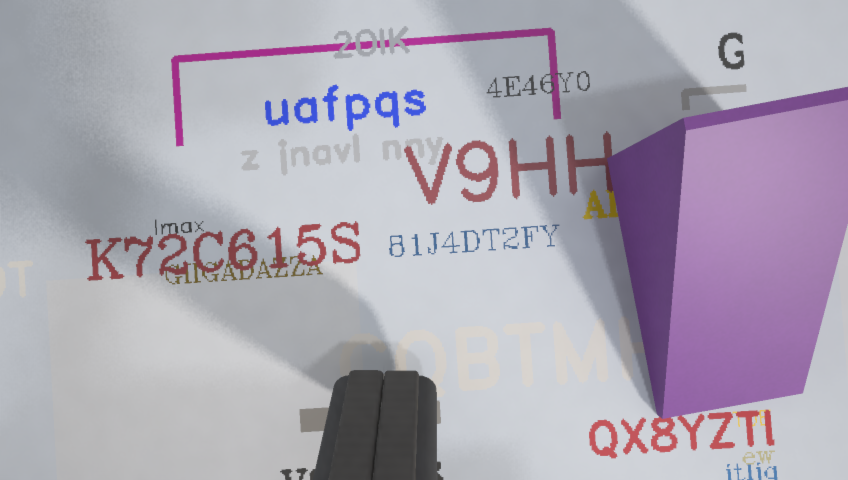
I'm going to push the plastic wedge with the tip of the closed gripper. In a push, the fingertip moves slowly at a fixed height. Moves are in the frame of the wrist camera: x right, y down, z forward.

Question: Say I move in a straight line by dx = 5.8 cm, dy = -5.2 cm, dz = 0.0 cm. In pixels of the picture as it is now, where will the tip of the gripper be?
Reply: [672, 143]

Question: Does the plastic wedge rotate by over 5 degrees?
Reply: Yes.
